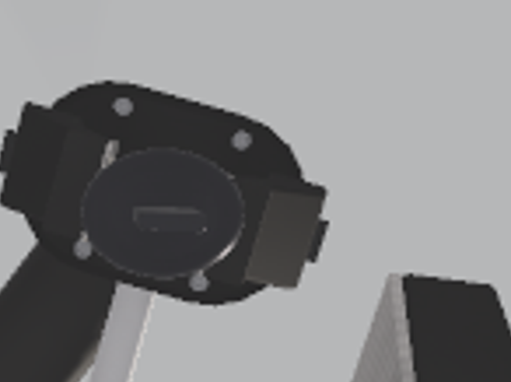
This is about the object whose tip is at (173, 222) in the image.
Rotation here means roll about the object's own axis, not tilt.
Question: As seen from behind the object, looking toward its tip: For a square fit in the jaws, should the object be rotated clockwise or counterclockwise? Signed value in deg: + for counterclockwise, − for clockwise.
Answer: 14
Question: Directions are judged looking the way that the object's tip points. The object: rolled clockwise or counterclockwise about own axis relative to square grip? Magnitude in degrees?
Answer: Clockwise, 14°
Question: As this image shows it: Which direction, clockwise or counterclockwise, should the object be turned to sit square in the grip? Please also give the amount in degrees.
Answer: Clockwise, 14°
